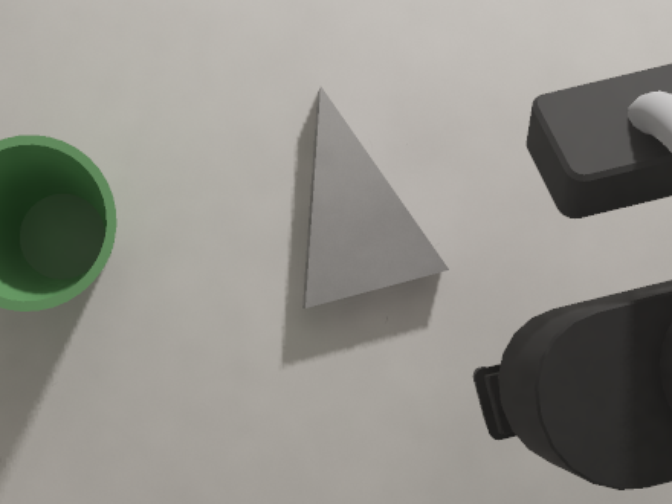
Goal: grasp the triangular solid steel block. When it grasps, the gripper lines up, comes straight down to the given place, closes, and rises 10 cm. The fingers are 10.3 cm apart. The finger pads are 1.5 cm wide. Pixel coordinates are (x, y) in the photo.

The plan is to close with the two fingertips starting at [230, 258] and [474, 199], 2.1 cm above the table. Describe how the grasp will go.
The fingers miss it, and close on air.
